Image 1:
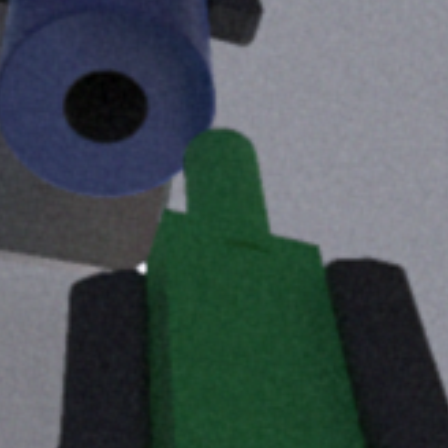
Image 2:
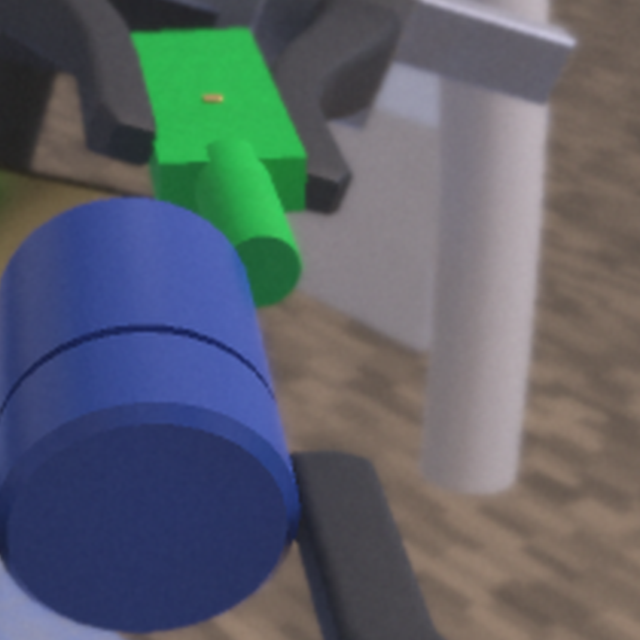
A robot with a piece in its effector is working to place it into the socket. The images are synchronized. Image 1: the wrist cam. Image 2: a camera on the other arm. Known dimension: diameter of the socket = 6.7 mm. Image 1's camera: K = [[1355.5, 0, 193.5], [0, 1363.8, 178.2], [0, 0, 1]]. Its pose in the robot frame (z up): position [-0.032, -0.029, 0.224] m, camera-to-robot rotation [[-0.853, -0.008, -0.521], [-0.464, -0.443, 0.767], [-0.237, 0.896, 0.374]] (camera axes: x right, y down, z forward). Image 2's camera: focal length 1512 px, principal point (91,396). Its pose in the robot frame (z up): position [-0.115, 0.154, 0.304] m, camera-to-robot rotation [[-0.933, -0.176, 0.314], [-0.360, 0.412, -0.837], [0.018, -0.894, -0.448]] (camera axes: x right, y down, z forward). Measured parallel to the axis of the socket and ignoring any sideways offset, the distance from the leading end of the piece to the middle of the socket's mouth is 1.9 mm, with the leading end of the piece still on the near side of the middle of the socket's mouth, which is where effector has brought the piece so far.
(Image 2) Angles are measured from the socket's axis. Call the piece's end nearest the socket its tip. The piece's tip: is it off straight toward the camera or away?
Toward, by 4°.
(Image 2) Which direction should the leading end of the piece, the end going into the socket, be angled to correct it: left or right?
left
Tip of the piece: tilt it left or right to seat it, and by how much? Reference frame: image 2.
Left by 2°
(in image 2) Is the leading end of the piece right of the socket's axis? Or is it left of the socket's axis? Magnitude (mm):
Right, 10.0 mm
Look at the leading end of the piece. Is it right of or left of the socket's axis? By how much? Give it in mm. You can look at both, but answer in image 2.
Right, 10.0 mm
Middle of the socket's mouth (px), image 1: (105,107)
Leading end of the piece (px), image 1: (219,159)
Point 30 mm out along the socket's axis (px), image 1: (97,353)
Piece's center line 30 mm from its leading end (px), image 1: (249,386)
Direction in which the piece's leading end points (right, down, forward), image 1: [-0.04, -0.48, 0.88]
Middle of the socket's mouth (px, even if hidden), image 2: (123,306)
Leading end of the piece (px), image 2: (261,272)
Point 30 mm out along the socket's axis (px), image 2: (102,115)
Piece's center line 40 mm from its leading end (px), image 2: (194,76)
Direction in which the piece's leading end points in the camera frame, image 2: [0.06, 0.53, -0.85]
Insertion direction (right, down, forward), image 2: [0.04, 0.60, -0.80]
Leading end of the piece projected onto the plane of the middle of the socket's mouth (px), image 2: (264,287)
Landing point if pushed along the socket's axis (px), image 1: (218,147)
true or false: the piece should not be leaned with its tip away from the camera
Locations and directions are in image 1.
true
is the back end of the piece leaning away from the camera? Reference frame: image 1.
no
